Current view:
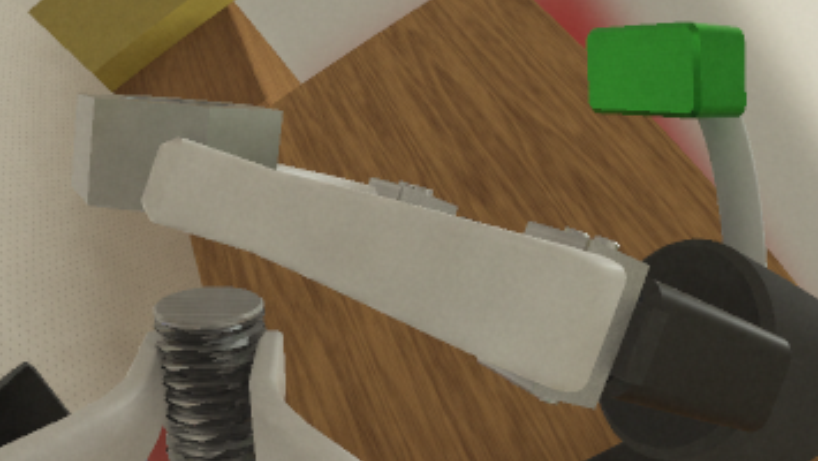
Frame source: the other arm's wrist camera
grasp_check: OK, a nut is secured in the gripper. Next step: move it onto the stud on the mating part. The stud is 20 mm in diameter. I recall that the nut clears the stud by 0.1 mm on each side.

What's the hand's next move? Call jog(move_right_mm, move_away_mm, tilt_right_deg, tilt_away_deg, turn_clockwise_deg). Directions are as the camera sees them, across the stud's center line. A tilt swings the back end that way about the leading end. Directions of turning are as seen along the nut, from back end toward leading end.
jog(5.5, -8.5, -8, -2, 0)
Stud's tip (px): (208, 303)
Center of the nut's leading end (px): (168, 197)
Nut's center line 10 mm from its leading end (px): (173, 141)
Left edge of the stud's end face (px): (155, 307)
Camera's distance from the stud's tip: 13.2 cm
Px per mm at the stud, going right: 5.8
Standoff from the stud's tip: 1.70 cm
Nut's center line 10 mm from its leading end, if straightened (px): (165, 141)
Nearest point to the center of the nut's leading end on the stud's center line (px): (201, 205)
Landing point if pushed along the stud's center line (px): (175, 290)
